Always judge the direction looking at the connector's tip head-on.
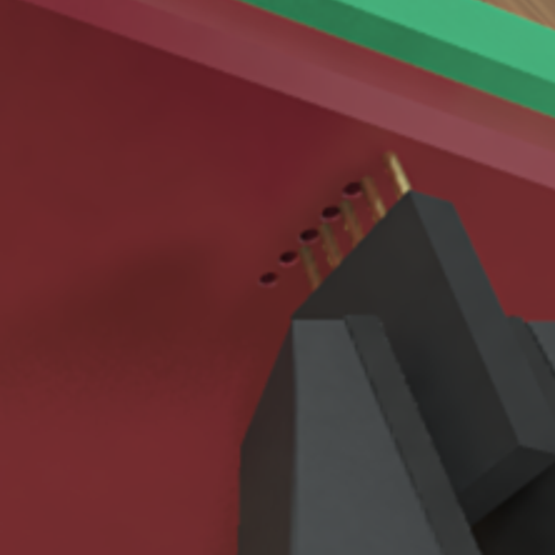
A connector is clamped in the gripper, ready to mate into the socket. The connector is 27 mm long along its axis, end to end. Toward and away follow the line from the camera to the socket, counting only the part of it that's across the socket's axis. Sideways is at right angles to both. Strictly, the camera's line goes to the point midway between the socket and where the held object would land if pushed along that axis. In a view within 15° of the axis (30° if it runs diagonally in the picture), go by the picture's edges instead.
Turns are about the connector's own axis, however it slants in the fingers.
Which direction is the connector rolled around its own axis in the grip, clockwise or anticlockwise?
Anticlockwise
